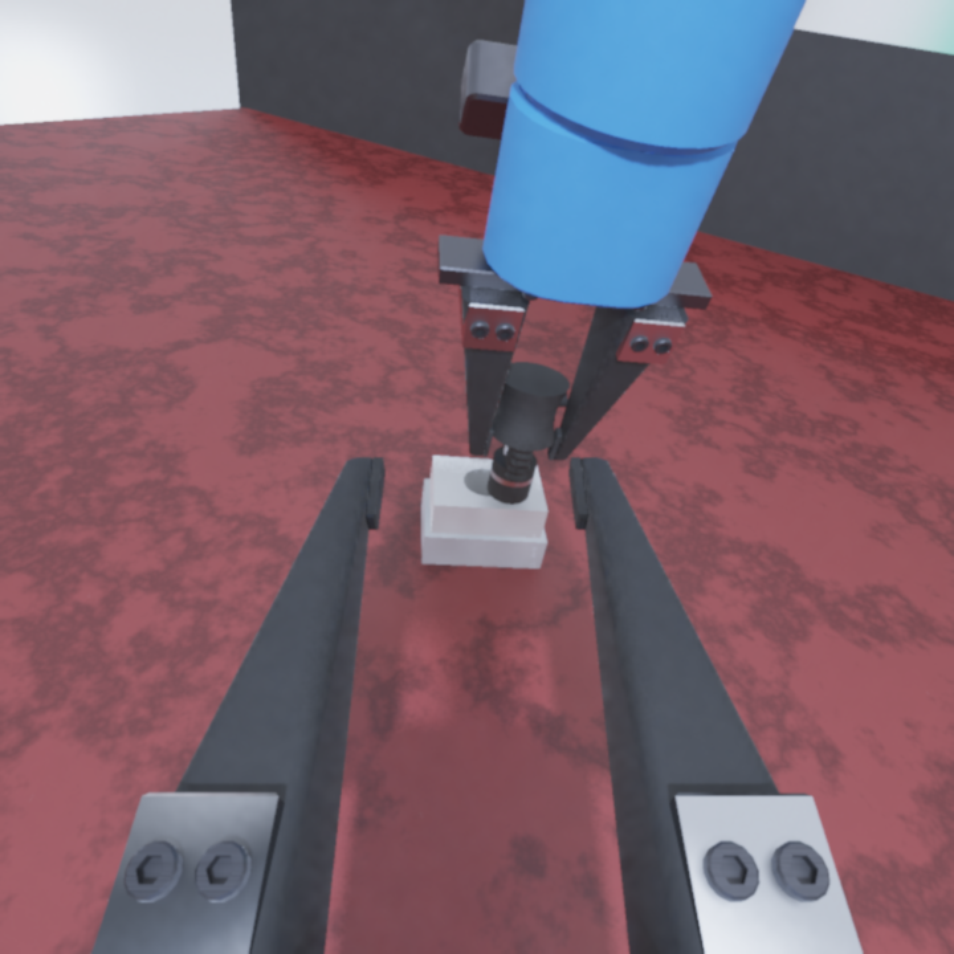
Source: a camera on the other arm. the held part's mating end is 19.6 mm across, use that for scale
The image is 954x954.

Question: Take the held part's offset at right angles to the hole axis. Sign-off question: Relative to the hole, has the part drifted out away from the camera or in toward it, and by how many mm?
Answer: In toward the camera, 6.7 mm
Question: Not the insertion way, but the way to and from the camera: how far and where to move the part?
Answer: 6.7 mm farther from the camera
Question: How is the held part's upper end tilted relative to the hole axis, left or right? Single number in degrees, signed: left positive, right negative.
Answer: -1
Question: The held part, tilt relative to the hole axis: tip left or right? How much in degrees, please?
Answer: 1° left
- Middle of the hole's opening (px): (485, 482)
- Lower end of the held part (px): (507, 491)
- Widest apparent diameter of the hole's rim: 44 px
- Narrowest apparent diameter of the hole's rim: 27 px
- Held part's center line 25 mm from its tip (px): (518, 446)
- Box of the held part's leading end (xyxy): [487, 479, 527, 504]
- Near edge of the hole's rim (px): (482, 495)
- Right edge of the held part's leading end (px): (527, 495)
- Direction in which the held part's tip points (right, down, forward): [-0.16, 0.80, 0.58]
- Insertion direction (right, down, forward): [-0.14, 0.78, 0.61]
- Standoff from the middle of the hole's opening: 2.4 mm
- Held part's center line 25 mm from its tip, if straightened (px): (517, 447)
